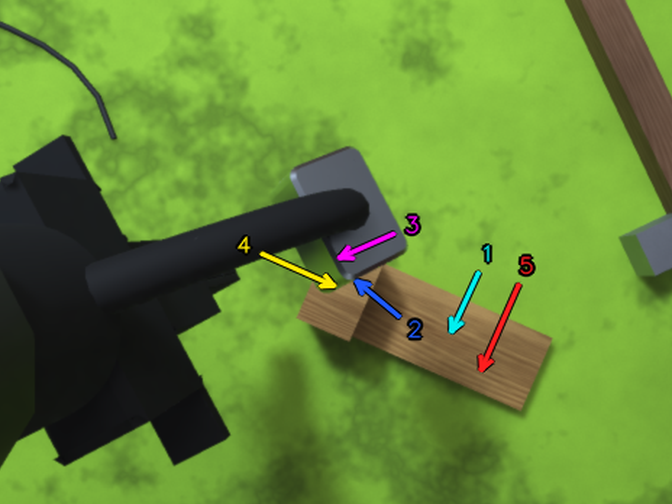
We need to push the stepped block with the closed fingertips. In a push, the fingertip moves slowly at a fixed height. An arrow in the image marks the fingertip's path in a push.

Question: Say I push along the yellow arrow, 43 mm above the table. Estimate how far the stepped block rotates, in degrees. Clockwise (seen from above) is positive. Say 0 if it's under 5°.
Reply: 0
